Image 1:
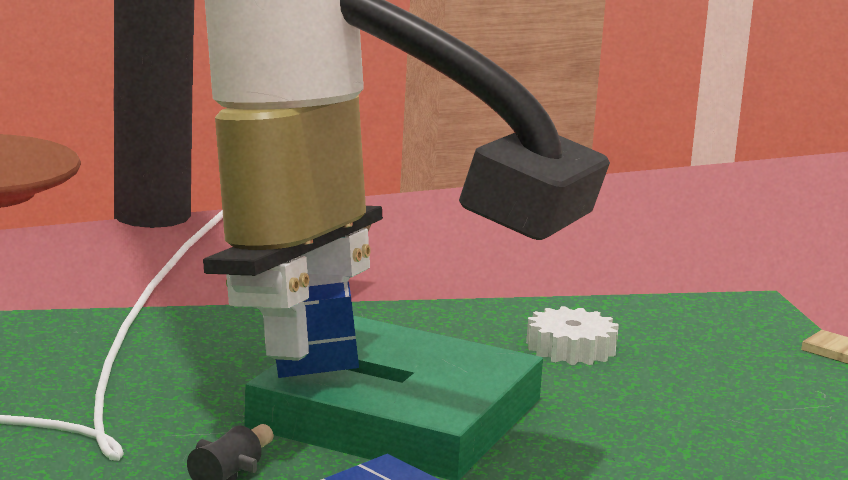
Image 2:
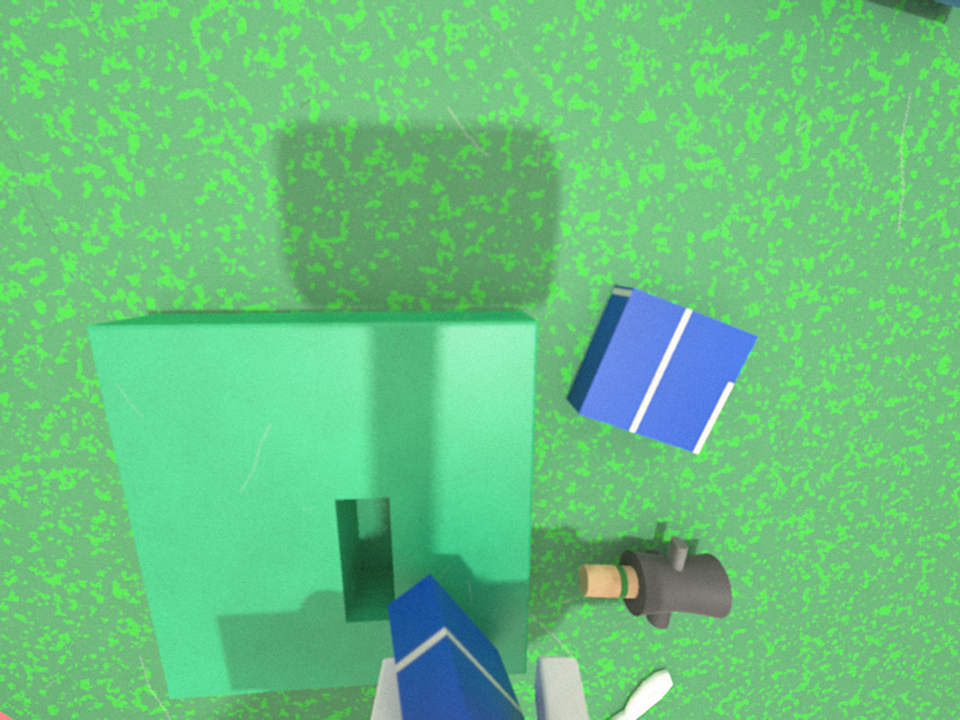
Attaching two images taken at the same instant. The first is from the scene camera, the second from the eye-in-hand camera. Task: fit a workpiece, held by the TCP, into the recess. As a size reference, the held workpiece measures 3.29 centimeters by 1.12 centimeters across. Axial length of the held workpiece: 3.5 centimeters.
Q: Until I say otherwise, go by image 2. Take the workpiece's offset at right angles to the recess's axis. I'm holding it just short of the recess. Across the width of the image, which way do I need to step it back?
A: To the left.

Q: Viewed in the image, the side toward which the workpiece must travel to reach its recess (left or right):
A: Left

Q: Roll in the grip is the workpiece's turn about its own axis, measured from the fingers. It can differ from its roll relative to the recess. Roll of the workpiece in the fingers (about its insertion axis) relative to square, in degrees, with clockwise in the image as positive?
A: -30°

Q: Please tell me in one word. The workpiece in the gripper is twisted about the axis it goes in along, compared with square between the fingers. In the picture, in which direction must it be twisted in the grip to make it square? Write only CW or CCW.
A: CW

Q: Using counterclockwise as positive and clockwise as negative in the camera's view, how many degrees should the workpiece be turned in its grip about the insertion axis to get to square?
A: -30°

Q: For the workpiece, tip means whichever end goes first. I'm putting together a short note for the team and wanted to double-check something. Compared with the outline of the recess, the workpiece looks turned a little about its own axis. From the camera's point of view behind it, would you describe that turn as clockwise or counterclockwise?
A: Counterclockwise

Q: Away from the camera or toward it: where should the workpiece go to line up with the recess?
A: Toward it

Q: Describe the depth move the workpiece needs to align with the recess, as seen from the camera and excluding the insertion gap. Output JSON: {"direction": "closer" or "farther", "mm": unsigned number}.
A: {"direction": "closer", "mm": 12.5}

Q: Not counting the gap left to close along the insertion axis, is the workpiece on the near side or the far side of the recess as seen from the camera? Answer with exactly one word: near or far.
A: far

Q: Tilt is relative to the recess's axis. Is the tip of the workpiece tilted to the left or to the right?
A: The tip is tilted to the left.

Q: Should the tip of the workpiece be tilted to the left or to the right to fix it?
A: The tip should be tilted to the right.

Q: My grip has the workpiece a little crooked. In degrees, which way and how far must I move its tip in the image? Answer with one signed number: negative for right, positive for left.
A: -14°
